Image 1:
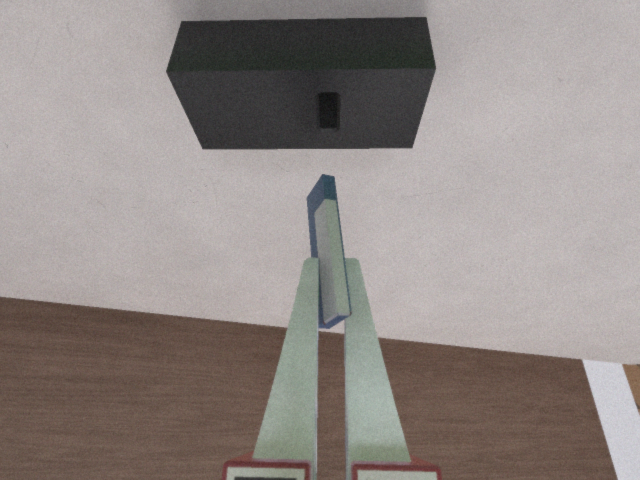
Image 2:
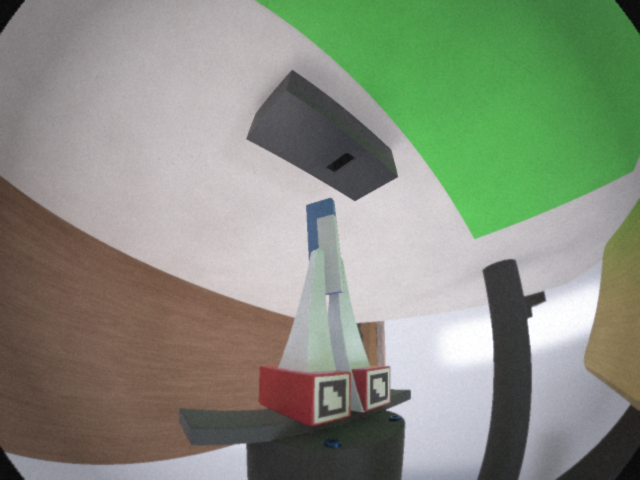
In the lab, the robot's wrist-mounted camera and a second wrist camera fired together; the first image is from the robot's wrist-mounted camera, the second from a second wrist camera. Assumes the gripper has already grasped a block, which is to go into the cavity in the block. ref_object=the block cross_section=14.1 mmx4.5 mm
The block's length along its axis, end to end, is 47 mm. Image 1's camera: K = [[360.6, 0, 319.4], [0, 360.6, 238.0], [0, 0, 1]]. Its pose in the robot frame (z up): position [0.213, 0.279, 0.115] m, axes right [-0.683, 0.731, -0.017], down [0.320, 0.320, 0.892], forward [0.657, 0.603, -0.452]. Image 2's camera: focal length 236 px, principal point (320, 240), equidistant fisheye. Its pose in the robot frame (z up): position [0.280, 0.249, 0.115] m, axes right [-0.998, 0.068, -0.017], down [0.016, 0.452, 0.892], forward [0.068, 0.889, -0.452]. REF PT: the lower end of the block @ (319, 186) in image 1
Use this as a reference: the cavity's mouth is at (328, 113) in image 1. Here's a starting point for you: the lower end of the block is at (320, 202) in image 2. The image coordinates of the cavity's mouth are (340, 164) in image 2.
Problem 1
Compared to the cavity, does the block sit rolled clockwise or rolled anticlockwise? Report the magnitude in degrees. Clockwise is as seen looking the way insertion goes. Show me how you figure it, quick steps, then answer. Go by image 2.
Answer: Across its leading end, its midline runs from (308, 206) to (332, 198)
Matched to the cavity, that would run from (311, 208) to (329, 196)
So it's rolled about 25° clockwise
So: Clockwise, 25 degrees

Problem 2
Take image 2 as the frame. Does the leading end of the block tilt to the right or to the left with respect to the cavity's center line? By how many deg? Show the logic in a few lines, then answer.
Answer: Leading end at (320, 202)
30 mm back along its center line: (324, 258)
If it were straight, that would be at (318, 257)
The difference has a component of 5.6 px to the right
At about 2.22 px/mm, that's 5.6 / 2.22 = 2.5 mm
Its back end leans asin(2.5 / 30) = 5° that way, so its leading end points to the left
So: Left, 5 degrees

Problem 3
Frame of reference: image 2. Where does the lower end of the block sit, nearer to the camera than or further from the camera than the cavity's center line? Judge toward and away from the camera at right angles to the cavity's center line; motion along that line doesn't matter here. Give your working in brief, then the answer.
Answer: Image 2: leading end at (320, 202), cavity at (340, 164)
Image 1: leading end at (319, 186), cavity at (328, 113)
Let g be the gap along the axis, d the offset away from image 2's camera, and s the offset to the right in image 2
s ≈ -10.8 mm
In image 2 it looks 19.0 mm out along the axis: 0.7 g + 0.71 d + 0.04 s = 19.0
In image 1 it looks -2.6 mm across the axis (right is positive): 0.7 d + 0.71 s = -2.6
Solving: g = 20.4 mm, d = 7.2 mm
So: Further

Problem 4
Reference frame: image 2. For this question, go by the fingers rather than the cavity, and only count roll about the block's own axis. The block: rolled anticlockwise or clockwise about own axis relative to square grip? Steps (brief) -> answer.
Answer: Across its leading end, its midline runs from (308, 206) to (332, 198)
Square in the fingers, that would run from (311, 208) to (329, 196)
So it's rolled about 25° clockwise
So: Clockwise
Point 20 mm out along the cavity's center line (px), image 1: (327, 161)
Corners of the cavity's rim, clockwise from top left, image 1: (318, 94), (337, 94), (336, 130), (319, 130)
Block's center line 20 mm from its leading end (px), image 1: (325, 238)
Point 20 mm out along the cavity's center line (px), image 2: (341, 193)
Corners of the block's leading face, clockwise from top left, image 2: (306, 204), (330, 197), (333, 200), (309, 207)
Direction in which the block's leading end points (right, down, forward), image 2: [-0.07, -0.91, 0.40]
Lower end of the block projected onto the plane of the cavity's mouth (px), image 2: (320, 173)
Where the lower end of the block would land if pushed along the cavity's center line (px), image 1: (320, 140)

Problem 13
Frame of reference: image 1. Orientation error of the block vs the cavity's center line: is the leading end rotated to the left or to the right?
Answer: Left
